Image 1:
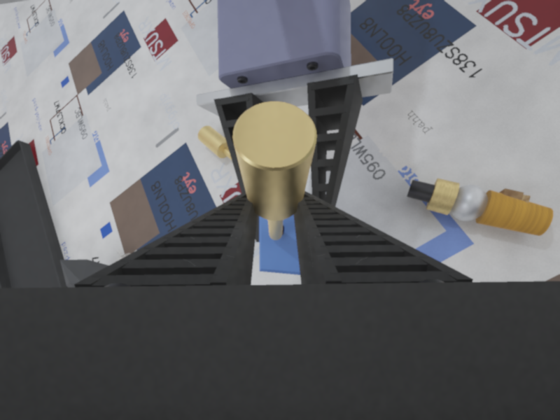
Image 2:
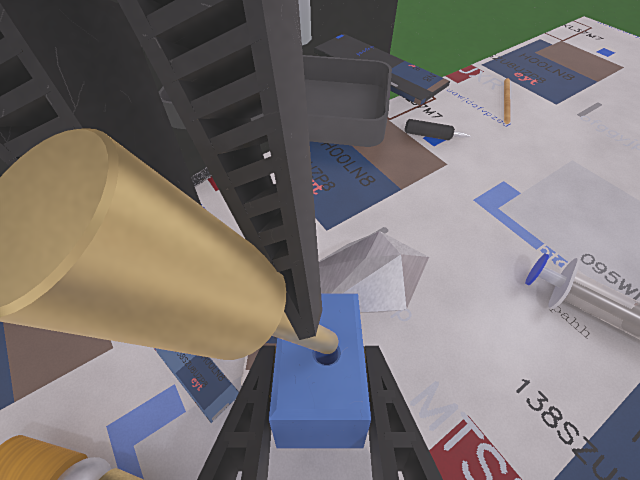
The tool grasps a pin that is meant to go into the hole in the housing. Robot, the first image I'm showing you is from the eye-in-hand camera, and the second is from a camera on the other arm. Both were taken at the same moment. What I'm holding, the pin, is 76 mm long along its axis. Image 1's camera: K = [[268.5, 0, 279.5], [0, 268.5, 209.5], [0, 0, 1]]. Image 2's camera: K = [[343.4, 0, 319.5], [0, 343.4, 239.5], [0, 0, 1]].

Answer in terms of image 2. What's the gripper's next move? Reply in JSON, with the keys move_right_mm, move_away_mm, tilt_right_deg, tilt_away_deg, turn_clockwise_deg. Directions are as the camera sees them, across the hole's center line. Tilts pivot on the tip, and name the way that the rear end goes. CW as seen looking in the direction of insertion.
{"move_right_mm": -0.1, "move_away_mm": -2.1, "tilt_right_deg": 19, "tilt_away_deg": 23, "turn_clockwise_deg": 0}
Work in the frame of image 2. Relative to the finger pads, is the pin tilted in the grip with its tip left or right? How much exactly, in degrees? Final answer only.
0 degrees
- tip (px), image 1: [275, 233]
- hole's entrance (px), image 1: [277, 229]
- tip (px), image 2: [327, 342]
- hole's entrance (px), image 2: [326, 352]
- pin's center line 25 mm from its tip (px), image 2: [288, 324]
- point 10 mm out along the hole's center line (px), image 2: [327, 331]
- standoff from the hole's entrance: 1.7 mm
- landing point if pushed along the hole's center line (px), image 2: [327, 345]
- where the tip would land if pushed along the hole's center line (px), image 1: [277, 233]
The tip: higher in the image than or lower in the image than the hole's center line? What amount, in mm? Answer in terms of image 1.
2.0 mm lower
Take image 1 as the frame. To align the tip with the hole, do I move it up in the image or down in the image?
up
